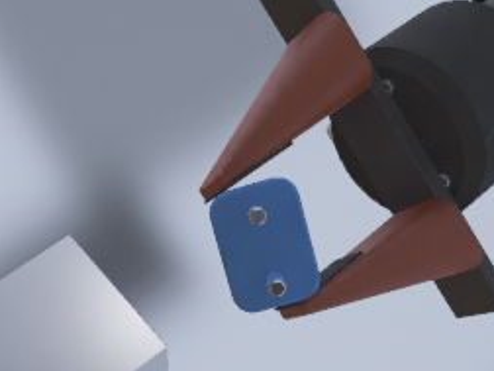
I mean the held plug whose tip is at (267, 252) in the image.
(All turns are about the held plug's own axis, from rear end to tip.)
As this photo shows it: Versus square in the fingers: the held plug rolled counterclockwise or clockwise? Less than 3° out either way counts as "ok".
Clockwise

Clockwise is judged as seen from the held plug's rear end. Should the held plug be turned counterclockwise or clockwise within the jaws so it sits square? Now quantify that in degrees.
17.9° clockwise

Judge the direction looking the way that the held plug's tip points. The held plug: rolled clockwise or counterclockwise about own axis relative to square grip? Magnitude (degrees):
17.9° counterclockwise
